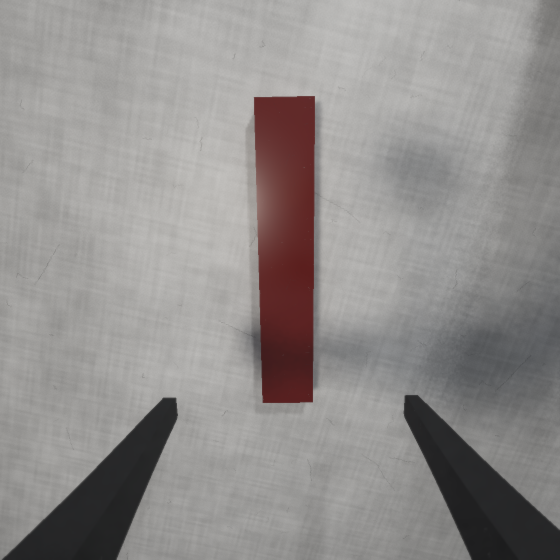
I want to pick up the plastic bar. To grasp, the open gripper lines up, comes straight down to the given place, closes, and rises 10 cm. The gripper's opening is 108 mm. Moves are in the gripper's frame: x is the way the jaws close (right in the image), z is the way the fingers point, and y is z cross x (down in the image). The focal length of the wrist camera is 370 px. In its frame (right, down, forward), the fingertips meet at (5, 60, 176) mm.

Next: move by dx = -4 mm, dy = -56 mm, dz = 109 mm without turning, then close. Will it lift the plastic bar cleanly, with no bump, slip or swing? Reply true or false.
true

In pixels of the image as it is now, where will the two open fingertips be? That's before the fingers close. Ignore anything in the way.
(207, 254) and (356, 251)

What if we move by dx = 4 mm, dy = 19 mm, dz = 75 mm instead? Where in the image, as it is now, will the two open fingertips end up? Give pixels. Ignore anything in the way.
(216, 369) and (374, 367)

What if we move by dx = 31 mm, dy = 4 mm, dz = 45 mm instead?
(250, 370) and (432, 368)

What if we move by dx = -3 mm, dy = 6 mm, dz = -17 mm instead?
(161, 440) and (408, 439)

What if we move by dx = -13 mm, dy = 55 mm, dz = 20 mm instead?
(172, 472) and (363, 471)

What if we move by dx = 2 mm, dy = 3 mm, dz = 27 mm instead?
(194, 384) and (391, 382)

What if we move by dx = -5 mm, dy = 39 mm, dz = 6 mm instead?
(177, 467) and (387, 466)

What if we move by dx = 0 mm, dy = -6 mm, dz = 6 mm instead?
(179, 388) and (400, 386)

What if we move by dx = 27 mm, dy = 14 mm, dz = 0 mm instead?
(234, 431) and (459, 429)
